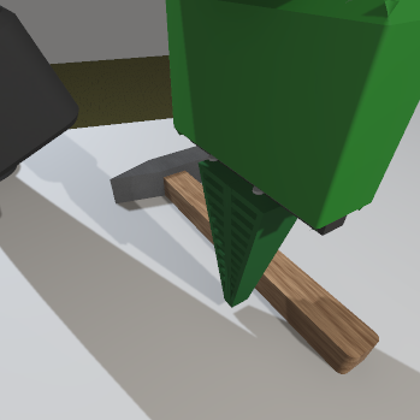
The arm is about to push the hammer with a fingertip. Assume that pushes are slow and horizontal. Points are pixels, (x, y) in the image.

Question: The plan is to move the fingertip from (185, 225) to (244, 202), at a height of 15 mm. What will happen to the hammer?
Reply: It slides, and turns counterclockwise by about 35° (seen from above).
